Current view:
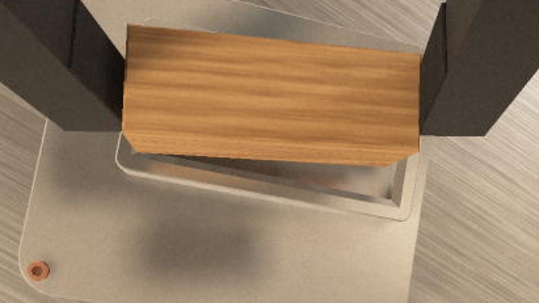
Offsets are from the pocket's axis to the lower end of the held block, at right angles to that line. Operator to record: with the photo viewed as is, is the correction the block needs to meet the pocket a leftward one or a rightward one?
Rightward
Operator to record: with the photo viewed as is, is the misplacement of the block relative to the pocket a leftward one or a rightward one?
Leftward
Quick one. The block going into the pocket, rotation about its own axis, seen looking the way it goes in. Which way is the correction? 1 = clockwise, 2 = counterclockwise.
1
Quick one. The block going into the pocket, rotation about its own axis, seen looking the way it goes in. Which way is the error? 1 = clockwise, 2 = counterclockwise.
2
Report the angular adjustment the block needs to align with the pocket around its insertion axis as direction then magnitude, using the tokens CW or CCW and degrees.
CW 8
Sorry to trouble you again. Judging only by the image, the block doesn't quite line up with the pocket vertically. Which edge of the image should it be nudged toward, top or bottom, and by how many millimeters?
Top, 1.2 mm
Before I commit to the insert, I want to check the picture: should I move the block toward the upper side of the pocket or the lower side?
Move it toward the upper side in the picture.
